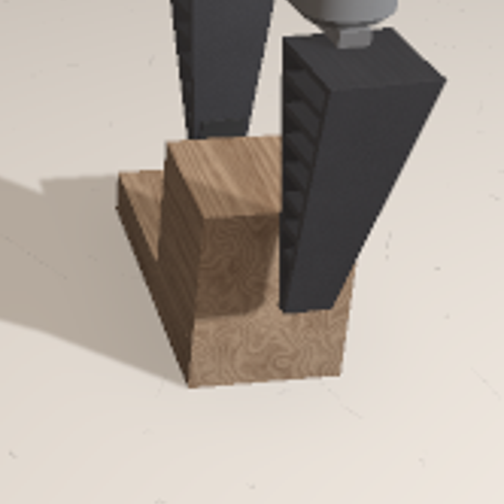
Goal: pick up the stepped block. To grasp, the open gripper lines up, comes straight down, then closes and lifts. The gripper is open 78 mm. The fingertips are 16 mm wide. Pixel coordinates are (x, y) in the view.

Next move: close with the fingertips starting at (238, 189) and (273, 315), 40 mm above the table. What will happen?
It's held firmly, and lifts cleanly.
